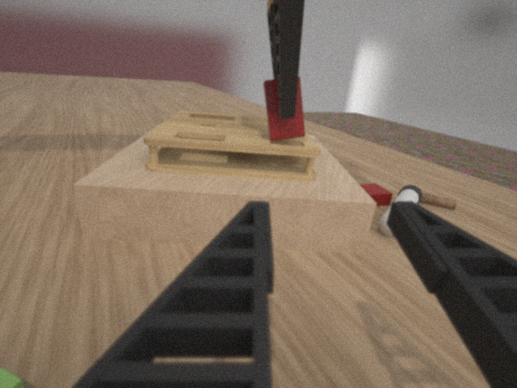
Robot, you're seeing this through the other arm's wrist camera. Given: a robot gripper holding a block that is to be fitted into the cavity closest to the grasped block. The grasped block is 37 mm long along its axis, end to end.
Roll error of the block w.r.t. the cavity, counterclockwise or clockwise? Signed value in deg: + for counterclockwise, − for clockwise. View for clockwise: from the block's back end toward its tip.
0

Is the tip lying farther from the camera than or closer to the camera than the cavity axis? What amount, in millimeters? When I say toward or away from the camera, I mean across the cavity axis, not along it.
Can't tell exactly from this view: probably between 3 mm closer and 9 mm farther. I'd look again from closer, or from another side.

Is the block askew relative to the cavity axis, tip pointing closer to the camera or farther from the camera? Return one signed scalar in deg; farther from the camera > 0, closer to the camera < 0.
-6

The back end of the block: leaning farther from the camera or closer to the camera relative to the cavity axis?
farther

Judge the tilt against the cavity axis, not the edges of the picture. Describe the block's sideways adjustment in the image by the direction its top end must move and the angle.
Right, 13°

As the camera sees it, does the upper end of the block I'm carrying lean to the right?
No

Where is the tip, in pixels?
[287, 138]

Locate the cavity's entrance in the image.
[286, 142]

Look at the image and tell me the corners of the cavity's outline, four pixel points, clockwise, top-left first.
[269, 139], [302, 141], [305, 146], [270, 143]

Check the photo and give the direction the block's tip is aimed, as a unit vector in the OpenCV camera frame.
[0.13, 0.96, 0.26]

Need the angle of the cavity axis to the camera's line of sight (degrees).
77°

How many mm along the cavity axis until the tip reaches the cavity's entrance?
3 mm

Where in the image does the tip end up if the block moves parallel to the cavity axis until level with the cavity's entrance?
[286, 142]

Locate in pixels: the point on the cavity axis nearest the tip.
[287, 138]

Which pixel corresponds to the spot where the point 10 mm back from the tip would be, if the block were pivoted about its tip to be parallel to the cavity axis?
[289, 122]
